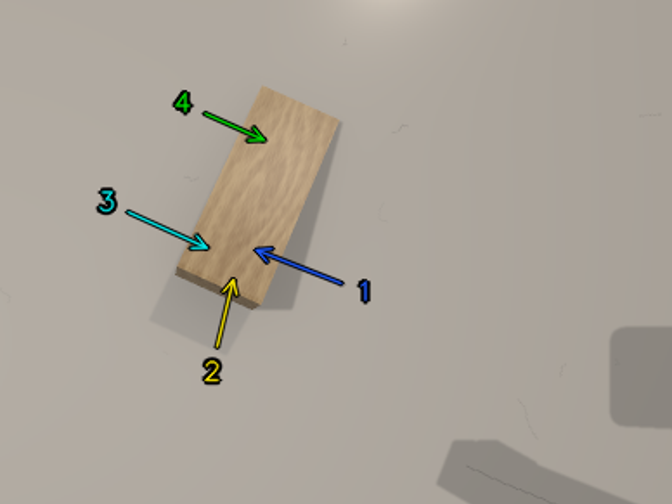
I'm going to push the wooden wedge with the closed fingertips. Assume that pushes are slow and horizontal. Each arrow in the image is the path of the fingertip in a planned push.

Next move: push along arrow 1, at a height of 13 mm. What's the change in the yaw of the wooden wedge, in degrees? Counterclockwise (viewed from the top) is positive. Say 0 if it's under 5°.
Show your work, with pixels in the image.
The push goes from (341, 283) to (256, 250).
In the image, it goes mostly left.
The center of mass is at (248, 218).
The push's line passes below the center of mass.
Pushing left, below the center of mass, turns it clockwise.
Answer: -18
